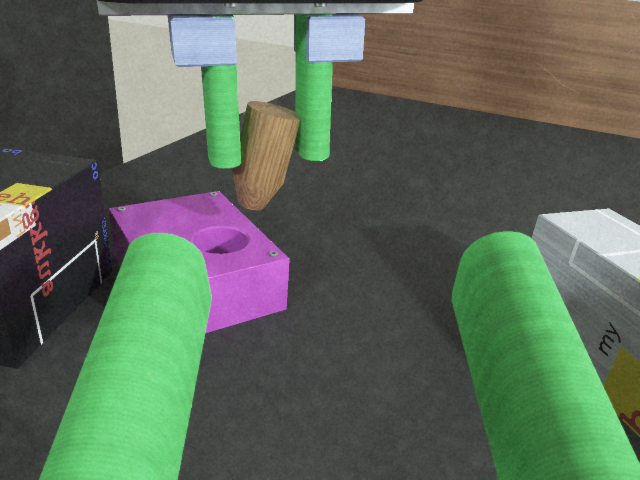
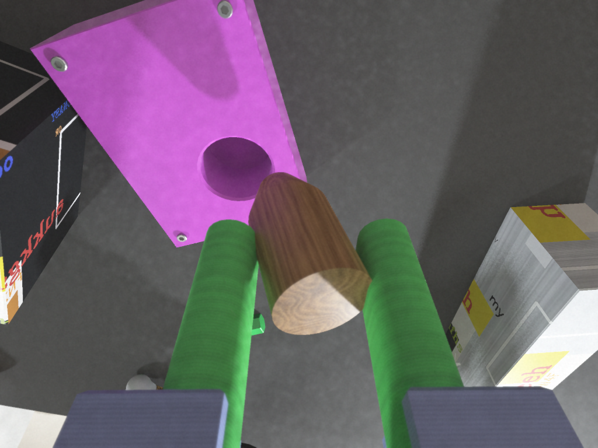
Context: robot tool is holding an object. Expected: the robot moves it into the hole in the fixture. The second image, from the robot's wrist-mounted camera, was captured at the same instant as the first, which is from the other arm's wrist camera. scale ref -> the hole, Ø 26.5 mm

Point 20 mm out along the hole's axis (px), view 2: [232, 204]
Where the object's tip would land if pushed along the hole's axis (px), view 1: [250, 233]
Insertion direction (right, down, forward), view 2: [-0.06, -0.67, 0.74]
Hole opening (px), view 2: [236, 170]
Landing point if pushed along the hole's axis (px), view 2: [277, 162]
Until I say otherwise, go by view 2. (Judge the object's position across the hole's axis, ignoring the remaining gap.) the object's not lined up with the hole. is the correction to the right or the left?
to the left
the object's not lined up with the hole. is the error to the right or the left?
to the right
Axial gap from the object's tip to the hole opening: 16.2 mm
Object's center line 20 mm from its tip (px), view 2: [293, 228]
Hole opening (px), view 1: [220, 239]
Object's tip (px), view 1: [251, 204]
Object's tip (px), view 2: [278, 188]
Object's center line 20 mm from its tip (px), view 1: [260, 166]
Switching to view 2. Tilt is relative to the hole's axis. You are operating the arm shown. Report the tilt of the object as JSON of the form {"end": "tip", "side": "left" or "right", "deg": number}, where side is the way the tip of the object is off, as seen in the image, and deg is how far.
{"end": "tip", "side": "left", "deg": 12.0}
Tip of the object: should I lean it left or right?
Right.
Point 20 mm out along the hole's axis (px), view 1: [220, 201]
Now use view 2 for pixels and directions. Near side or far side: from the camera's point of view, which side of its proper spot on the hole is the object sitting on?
Near side
